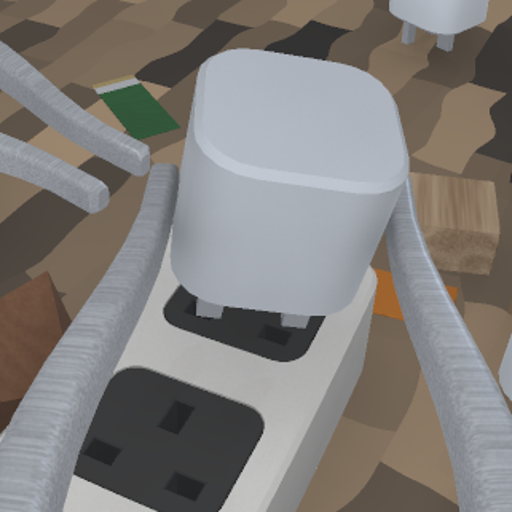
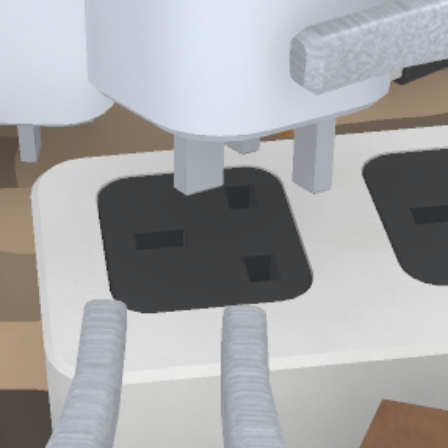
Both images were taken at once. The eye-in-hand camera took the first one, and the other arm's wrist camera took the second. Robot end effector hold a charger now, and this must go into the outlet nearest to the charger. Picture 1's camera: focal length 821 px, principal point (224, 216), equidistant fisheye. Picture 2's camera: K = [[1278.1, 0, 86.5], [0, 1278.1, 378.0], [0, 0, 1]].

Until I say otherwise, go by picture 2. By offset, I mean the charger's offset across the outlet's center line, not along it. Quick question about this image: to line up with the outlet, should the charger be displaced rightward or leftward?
It should be displaced leftward.
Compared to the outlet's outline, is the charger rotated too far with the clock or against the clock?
against
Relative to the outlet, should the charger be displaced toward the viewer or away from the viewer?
Toward the viewer
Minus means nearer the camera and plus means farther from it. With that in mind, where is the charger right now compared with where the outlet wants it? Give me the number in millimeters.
+3.3 mm
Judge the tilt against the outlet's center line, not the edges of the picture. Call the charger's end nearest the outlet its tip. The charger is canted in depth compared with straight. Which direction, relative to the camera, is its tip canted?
Toward the camera
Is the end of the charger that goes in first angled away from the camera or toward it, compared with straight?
toward
